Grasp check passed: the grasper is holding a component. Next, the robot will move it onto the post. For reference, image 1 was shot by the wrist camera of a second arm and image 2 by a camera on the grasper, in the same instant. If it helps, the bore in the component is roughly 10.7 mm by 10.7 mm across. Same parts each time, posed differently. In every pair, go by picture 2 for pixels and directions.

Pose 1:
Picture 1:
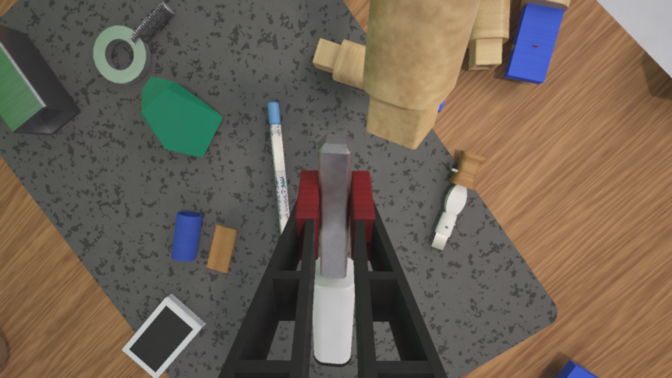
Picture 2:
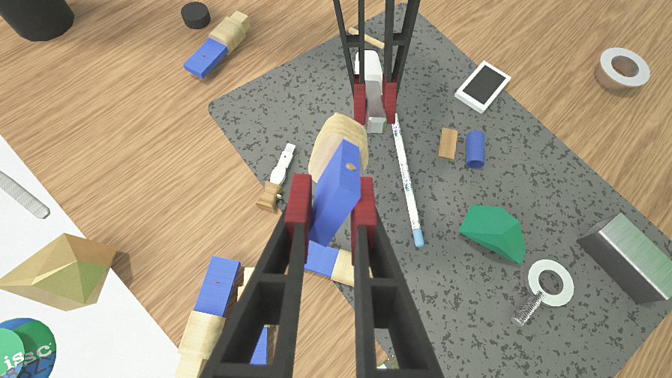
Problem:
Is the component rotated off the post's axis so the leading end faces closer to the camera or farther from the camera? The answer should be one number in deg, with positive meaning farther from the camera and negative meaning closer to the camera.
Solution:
9
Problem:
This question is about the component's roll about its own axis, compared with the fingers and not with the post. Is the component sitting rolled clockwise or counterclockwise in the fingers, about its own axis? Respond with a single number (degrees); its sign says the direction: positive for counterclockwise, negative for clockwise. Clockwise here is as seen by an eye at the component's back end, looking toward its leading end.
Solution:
-27
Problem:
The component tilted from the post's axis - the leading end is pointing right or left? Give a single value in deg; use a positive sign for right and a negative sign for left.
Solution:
1
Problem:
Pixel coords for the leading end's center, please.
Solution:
[341, 131]
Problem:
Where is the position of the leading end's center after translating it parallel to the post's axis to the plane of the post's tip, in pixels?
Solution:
[341, 127]
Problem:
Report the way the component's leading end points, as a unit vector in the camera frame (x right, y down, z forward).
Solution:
[0.04, -0.47, 0.88]

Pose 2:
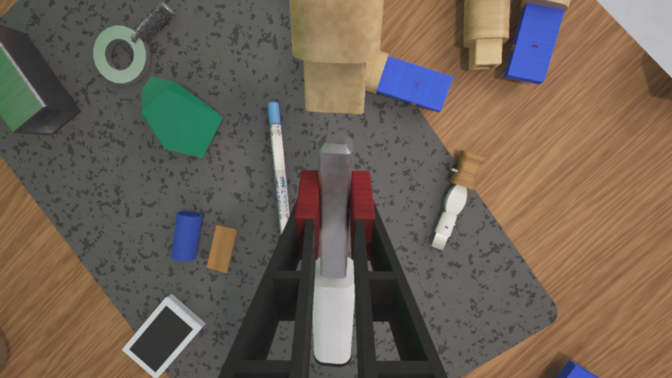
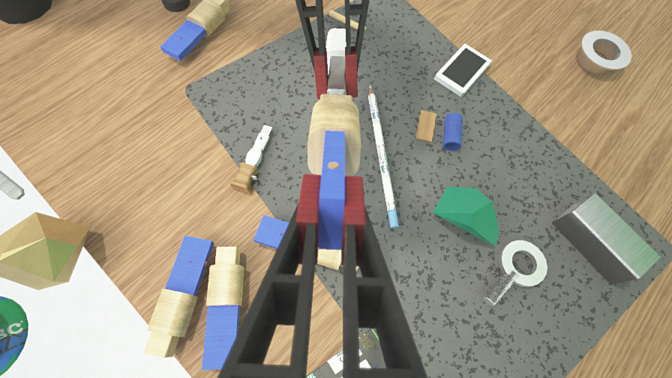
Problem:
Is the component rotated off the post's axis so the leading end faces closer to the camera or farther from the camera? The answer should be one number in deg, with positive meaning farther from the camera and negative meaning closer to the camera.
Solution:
0
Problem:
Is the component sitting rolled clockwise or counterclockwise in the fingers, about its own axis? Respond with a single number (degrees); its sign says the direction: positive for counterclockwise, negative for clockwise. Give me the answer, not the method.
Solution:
0
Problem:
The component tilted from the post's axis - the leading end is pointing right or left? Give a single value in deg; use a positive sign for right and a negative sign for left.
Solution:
0
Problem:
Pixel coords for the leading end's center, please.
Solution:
[335, 109]
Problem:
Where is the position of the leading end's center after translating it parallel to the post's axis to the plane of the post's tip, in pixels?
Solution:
[336, 99]
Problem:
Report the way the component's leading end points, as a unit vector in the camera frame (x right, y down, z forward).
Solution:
[0.01, -0.61, 0.79]

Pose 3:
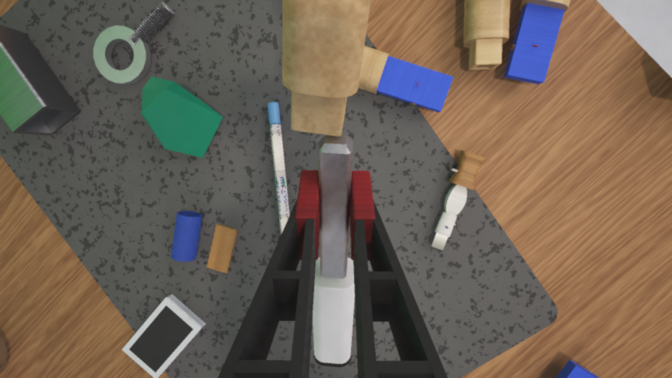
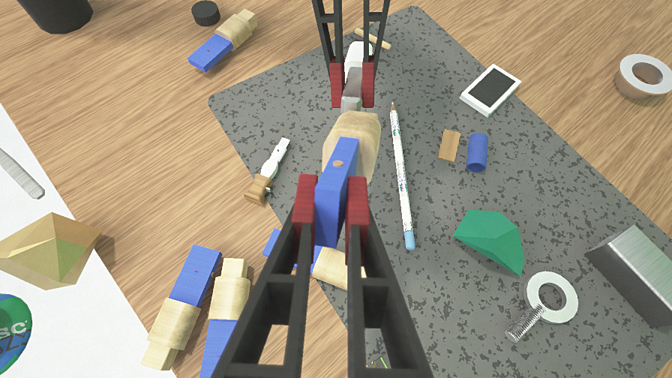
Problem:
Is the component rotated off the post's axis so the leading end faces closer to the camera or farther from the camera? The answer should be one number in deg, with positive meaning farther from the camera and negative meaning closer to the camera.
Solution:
3
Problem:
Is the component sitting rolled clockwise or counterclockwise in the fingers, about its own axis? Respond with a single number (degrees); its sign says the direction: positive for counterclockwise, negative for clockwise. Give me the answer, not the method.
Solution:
-1
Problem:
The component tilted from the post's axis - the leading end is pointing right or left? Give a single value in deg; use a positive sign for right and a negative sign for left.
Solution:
5
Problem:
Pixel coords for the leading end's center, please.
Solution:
[361, 126]
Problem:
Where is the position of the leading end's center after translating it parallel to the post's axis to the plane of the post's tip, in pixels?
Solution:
[361, 125]
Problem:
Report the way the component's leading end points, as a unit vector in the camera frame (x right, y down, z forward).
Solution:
[0.18, -0.50, 0.85]
